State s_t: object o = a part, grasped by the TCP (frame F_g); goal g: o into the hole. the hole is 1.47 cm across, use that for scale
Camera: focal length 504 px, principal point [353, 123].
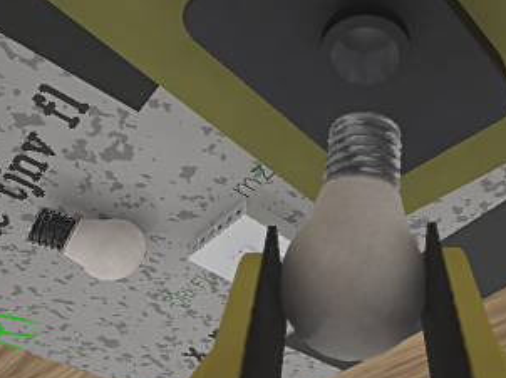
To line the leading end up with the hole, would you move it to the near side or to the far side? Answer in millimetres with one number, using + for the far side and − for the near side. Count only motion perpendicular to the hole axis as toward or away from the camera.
-3.6

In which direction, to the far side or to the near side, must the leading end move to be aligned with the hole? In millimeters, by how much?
3.6 mm to the near side

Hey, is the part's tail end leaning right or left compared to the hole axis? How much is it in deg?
4° left
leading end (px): [365, 132]
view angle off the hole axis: 31°
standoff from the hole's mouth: 21.4 mm
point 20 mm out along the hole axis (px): [365, 112]
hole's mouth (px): [365, 57]
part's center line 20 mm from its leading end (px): [357, 228]
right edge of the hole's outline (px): [398, 57]
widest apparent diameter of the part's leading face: 70 px
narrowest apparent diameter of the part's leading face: 41 px
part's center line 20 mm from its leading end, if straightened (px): [365, 211]

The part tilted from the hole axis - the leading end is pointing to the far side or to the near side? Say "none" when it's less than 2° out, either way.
near side

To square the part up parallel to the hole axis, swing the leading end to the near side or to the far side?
far side
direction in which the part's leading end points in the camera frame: [0.08, -0.80, 0.59]
